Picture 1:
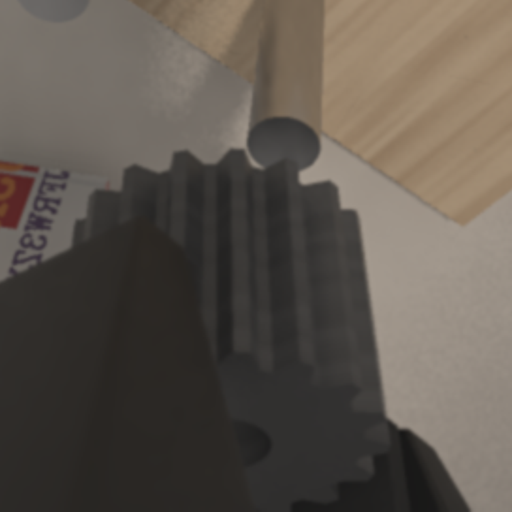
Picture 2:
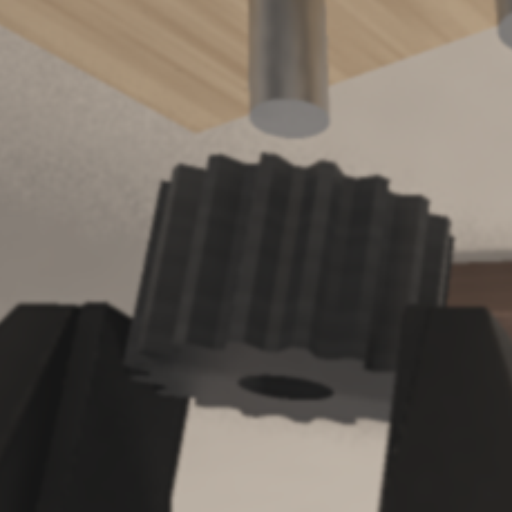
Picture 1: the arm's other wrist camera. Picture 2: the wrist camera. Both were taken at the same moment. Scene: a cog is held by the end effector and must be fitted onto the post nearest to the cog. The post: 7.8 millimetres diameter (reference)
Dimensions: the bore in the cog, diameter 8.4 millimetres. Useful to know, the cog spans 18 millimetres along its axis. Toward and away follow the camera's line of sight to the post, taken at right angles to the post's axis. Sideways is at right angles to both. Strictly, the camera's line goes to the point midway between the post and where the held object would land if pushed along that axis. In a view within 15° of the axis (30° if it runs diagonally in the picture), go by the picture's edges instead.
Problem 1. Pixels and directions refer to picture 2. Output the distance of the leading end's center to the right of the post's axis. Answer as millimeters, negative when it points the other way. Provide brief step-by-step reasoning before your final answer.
Leading end at (313, 217), post at (290, 119)
Gap along the axis ≈ 14.1 mm
Pushed straight on, it lands at (309, 94)
Its miss has a component of 20.1 px right
Scale that way ≈ 10.47 px/mm
Offset = 20.1 / 10.47 = 1.9 mm
Final answer: 1.9
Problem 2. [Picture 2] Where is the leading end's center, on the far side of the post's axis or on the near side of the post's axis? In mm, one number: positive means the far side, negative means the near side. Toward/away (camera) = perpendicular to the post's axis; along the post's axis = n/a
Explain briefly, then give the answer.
Picture 2: leading end at (313, 217), post at (290, 119)
Picture 1: leading end at (217, 243), post at (283, 145)
Let g be the gap along the axis, d the offset away from picture 2's camera, and s the offset to the right in picture 2
s ≈ 1.9 mm
In picture 2 it looks 9.4 mm out along the axis: 0.85 g + 0.52 d = 9.4
In picture 1 it looks -5.4 mm across the axis (right is positive): 0.96 d - 0.27 s = -5.4
Solving: g = 14.2 mm, d = -5.1 mm
Final answer: -5.1
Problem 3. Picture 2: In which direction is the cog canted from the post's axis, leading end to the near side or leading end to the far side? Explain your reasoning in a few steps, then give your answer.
If it were straight, the cog would be seen about 63° from end-on
It's seen about 67° from end-on
Its rear end leans 67 - 63 = 4° to the far side, so its leading end points to the near side
Final answer: near side
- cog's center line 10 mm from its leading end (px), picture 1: (218, 349)
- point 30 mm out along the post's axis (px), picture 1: (262, 417)
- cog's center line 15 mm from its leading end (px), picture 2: (290, 361)
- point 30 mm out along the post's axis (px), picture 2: (296, 386)
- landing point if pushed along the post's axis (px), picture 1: (233, 136)
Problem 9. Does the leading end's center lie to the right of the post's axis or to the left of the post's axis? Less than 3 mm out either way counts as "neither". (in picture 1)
left
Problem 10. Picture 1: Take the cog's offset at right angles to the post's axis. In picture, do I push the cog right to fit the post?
Yes
